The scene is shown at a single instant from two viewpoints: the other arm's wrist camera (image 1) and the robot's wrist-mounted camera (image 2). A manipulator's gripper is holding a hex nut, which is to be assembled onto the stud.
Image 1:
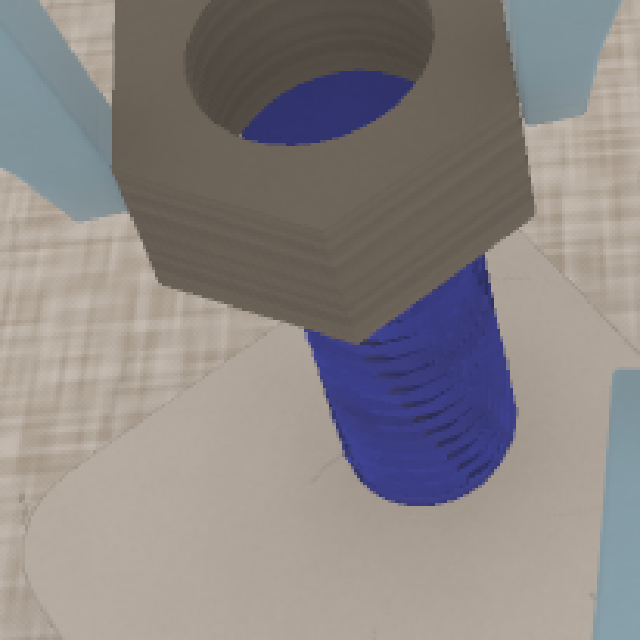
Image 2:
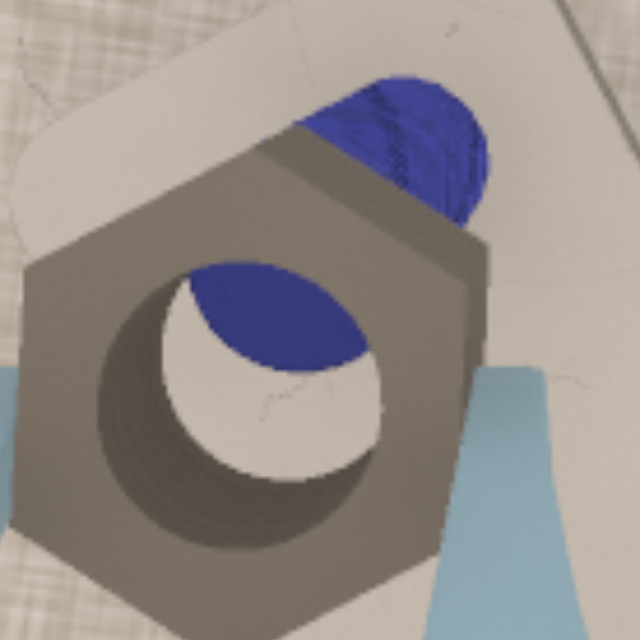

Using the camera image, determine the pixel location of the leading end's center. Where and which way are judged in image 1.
[343, 163]
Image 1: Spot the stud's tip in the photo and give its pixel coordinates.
[345, 106]
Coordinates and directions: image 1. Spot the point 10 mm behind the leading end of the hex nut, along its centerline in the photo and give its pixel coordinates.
[324, 94]
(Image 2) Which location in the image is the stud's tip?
[301, 256]
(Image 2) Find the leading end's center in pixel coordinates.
[288, 351]
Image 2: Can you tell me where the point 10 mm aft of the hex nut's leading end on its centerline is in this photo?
[260, 381]
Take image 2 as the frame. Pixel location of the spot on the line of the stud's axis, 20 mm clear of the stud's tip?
[246, 307]
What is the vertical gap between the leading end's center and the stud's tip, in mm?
1.5 mm
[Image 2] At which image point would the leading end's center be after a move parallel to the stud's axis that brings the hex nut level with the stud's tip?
[291, 347]
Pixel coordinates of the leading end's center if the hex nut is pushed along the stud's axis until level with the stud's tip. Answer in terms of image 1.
[346, 172]
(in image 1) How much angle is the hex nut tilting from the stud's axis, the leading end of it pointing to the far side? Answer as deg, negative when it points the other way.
0
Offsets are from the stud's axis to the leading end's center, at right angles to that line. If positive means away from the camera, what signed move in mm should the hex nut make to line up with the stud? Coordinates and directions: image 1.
+7.3 mm
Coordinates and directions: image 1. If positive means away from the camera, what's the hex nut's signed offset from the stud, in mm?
-7.3 mm
